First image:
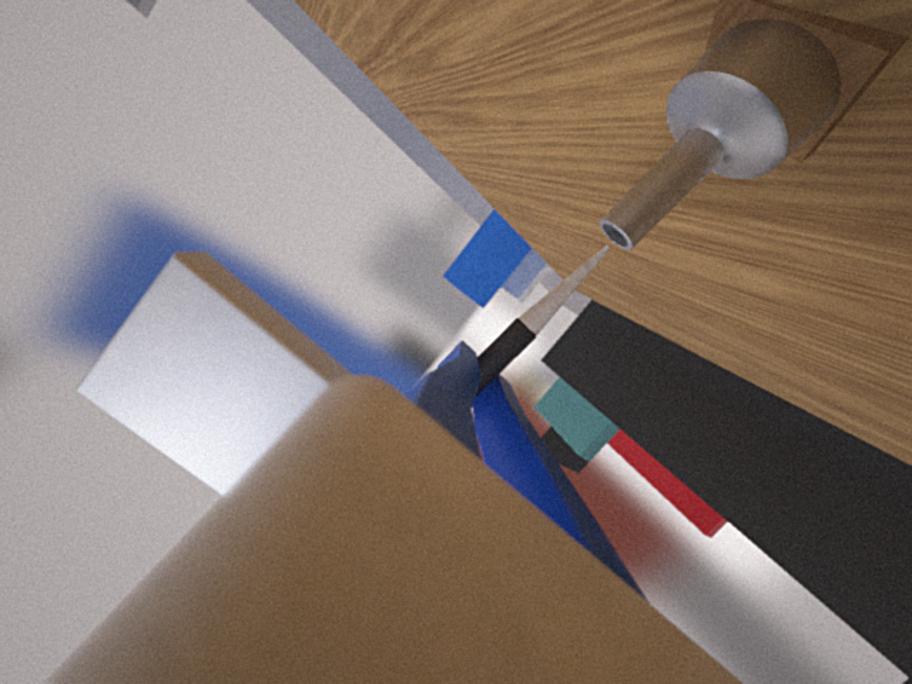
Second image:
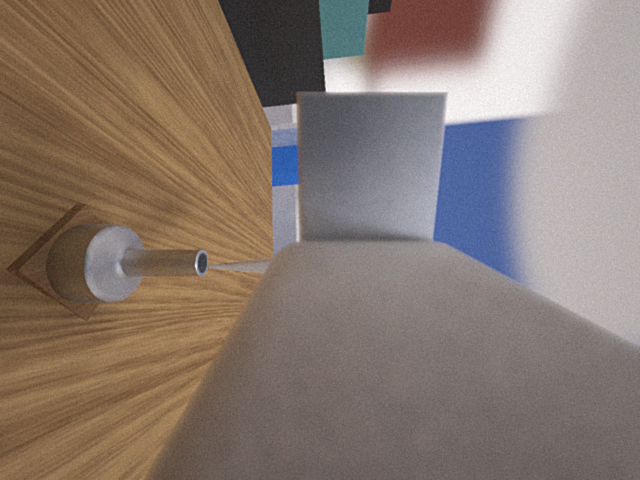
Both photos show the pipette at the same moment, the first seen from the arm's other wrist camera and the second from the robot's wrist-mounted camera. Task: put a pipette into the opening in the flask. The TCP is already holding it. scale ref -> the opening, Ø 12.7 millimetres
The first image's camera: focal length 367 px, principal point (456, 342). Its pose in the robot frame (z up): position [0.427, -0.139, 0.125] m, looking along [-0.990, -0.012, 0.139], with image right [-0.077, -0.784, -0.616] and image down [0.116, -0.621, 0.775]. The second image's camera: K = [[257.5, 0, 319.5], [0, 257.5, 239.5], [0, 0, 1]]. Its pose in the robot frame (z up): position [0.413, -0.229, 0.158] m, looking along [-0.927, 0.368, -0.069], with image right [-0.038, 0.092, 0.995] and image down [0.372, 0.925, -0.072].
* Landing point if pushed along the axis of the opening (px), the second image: (198, 266)
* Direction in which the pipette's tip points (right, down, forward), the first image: [0.68, -0.70, -0.19]
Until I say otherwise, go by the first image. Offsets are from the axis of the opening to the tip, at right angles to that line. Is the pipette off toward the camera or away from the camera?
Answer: toward the camera
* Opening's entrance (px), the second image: (202, 262)
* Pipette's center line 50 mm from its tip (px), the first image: (515, 338)
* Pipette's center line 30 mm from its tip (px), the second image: (259, 266)
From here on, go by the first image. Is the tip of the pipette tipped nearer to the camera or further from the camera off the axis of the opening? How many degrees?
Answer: Nearer, 1 degree
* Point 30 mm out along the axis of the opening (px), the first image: (559, 291)
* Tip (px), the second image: (209, 266)
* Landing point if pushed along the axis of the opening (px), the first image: (620, 234)
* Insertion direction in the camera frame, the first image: [0.68, -0.71, -0.18]
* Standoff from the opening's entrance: 6 mm
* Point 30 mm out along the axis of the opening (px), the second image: (251, 262)
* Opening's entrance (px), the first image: (614, 235)
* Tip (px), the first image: (608, 246)
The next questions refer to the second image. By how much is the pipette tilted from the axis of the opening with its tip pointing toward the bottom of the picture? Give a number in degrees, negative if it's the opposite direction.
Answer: 0
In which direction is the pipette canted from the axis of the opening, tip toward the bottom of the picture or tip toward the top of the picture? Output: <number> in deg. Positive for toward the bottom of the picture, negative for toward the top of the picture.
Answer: 0
